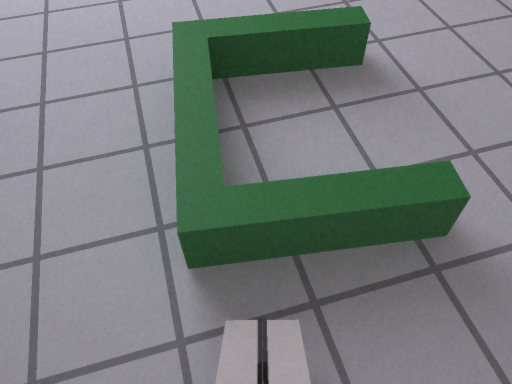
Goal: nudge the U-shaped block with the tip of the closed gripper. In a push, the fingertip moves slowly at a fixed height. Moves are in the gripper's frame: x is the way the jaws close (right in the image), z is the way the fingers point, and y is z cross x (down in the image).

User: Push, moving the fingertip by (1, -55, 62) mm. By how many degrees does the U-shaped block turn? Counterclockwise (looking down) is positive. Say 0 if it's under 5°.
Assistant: 0
